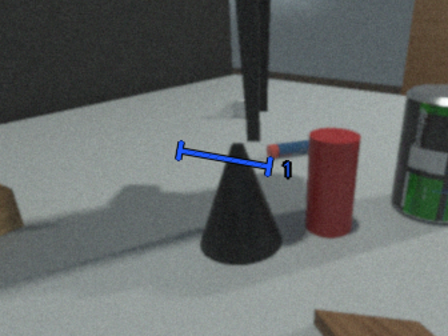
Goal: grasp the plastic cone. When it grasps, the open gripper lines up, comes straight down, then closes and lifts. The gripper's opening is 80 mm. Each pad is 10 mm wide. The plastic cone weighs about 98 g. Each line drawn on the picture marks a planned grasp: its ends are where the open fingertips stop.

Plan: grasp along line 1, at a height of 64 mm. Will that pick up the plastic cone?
No
